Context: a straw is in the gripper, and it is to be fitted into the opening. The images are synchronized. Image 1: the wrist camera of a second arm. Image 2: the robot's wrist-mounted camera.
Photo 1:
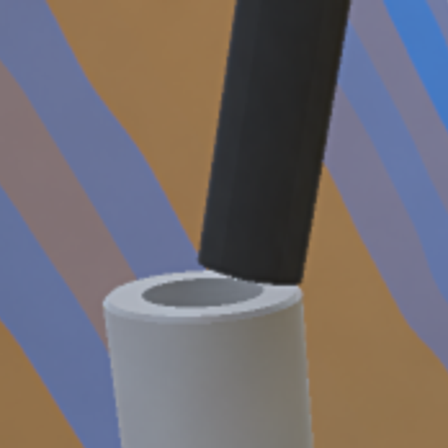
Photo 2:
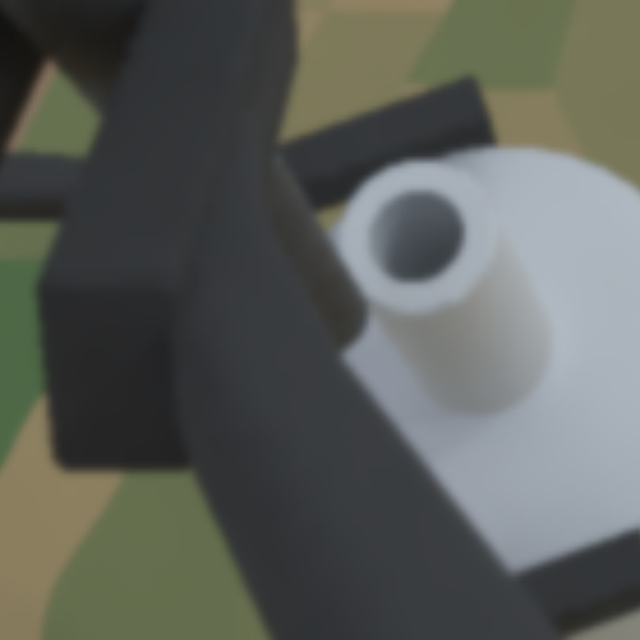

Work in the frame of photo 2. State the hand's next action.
Tilt the straw's rear end 8° left and 11° toward the top of the picture, pivoting on its tip. Move the straw 7 mm right and 8 mm toward the top of the picture. Then slide it straight in.
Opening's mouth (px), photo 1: [203, 292]
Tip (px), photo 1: [250, 270]
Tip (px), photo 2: [329, 313]
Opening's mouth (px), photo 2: [416, 236]
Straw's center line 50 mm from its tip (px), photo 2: [256, 215]
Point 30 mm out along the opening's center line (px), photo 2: [337, 105]
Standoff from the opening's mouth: 4 mm
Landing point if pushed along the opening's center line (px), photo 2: [339, 327]
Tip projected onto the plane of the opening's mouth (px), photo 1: [254, 324]
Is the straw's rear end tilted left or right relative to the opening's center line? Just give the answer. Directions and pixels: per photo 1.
Right
